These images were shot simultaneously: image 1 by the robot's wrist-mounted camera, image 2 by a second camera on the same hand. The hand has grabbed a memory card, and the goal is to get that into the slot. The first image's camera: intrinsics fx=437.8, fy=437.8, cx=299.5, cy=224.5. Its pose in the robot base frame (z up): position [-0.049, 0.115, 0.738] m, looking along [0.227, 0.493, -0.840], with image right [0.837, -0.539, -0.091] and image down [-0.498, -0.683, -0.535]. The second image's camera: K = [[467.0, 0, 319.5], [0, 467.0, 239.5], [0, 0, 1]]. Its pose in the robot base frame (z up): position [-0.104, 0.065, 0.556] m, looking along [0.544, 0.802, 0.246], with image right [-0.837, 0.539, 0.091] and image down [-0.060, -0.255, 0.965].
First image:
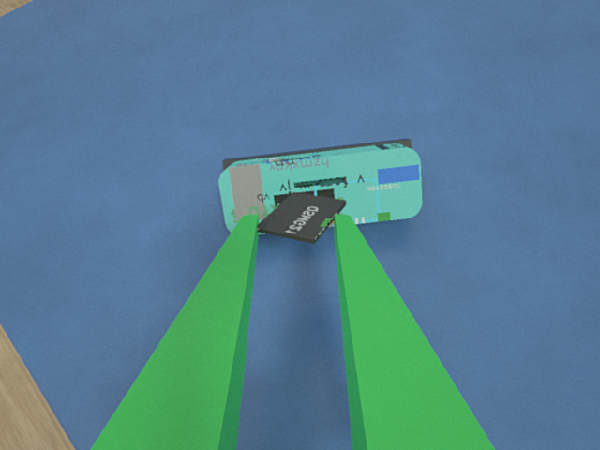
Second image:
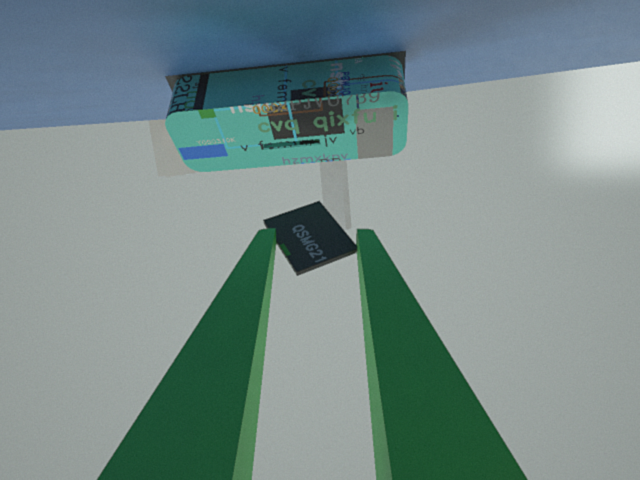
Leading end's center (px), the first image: (319, 198)
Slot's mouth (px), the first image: (319, 182)
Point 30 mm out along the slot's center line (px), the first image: (322, 195)
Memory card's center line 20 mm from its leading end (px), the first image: (298, 220)
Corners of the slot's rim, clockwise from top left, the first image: (294, 182), (344, 177), (344, 182), (295, 188)
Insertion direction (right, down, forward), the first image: [0.01, -0.27, 0.96]
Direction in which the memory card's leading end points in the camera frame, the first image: [0.44, -0.47, 0.77]
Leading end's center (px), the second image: (291, 211)
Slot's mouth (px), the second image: (290, 144)
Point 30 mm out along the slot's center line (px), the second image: (289, 198)
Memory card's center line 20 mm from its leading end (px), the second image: (313, 241)
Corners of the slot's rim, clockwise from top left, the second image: (262, 144), (318, 139), (319, 144), (263, 149)
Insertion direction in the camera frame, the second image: [-0.01, -0.83, 0.56]
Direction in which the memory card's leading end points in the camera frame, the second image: [-0.44, -0.58, 0.68]
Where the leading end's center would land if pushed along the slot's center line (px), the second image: (293, 144)
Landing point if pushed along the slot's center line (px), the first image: (317, 182)
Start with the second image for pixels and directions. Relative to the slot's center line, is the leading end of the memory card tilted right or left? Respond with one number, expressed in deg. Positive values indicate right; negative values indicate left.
-24
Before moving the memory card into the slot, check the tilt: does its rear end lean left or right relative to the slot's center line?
Right
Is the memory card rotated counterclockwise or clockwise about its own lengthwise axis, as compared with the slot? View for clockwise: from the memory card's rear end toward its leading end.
Clockwise
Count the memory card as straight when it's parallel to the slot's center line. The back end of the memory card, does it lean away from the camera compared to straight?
No
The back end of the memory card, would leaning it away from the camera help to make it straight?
Yes
